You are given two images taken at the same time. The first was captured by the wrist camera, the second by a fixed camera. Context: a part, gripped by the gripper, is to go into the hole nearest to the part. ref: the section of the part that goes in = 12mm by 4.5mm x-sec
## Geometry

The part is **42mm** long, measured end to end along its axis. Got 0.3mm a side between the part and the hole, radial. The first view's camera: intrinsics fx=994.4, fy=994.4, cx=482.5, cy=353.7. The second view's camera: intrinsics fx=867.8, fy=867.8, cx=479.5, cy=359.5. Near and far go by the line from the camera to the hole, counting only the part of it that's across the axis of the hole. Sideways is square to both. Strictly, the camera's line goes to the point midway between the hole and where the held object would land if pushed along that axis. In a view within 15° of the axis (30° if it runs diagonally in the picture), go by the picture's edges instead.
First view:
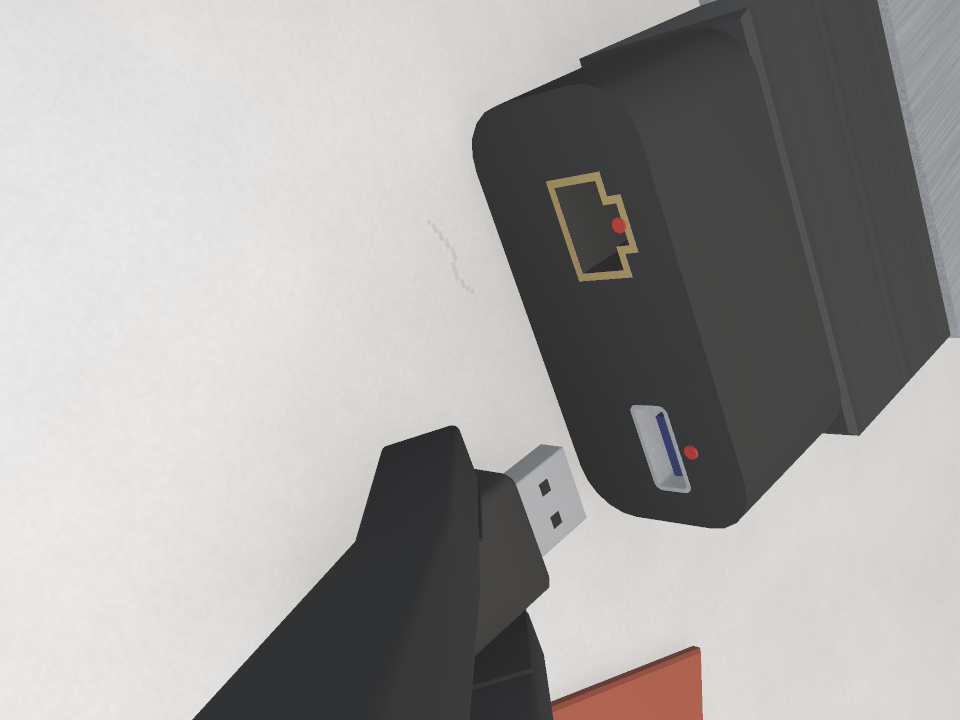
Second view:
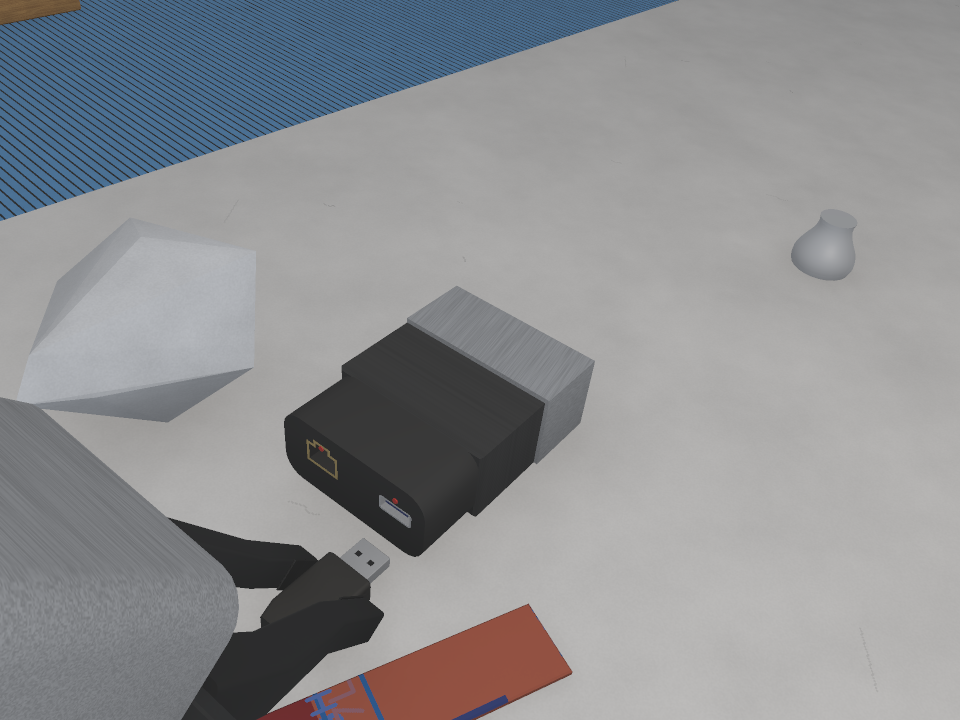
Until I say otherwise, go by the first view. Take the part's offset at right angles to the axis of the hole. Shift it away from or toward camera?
Toward

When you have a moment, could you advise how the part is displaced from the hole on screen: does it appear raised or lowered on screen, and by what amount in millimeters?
Raised, 5 mm

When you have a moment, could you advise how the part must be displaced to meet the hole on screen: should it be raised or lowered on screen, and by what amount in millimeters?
Lowered, 5 mm

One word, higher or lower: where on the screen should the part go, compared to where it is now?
lower
